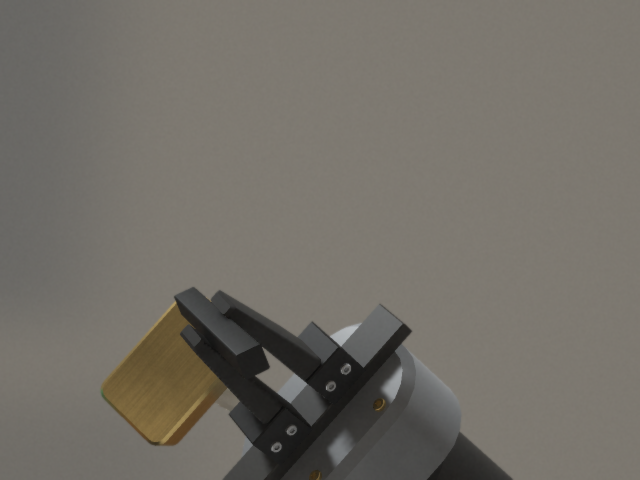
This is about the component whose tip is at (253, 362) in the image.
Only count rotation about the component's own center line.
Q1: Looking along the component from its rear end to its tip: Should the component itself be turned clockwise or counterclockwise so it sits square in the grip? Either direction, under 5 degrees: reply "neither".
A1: clockwise
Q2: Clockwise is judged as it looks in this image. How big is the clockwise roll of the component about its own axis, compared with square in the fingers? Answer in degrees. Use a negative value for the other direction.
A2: +26
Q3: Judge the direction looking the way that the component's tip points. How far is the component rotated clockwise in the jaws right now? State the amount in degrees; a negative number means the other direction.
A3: -26
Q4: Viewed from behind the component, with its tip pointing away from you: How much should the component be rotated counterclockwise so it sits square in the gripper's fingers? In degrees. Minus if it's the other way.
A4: -26
